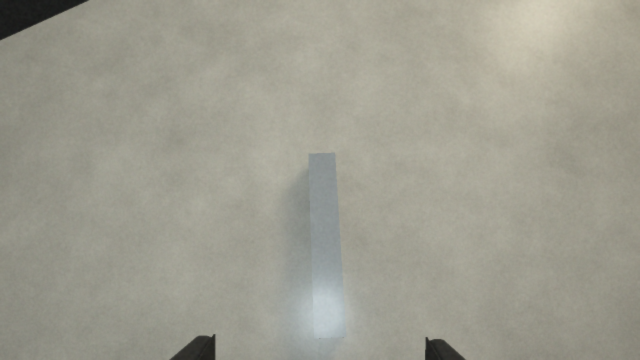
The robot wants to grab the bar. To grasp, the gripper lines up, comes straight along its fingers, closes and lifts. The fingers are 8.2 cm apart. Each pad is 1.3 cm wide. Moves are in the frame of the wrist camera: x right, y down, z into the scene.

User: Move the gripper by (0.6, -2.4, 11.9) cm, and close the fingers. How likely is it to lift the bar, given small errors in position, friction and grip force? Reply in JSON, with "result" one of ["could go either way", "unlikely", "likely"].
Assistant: {"result": "could go either way"}

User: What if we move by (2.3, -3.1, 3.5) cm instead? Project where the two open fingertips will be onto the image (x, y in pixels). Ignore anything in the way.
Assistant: (282, 253) and (452, 255)

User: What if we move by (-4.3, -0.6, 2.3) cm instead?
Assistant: (135, 314) and (316, 317)

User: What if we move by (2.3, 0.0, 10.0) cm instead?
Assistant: (292, 282) and (419, 284)

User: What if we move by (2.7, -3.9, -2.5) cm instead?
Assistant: (277, 264) and (527, 267)

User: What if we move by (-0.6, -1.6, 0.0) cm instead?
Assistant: (199, 307) and (409, 310)
